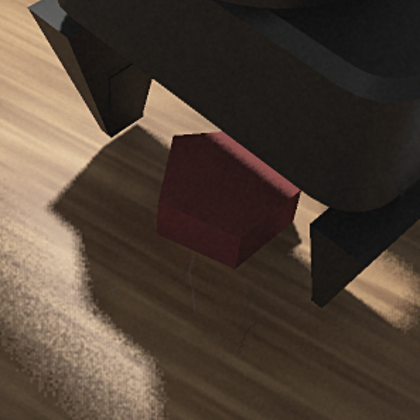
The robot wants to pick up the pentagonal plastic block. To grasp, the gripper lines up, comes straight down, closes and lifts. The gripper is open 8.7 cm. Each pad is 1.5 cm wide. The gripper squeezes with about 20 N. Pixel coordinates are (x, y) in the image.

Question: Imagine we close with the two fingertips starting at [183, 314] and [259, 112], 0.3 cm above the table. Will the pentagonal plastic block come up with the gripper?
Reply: Yes
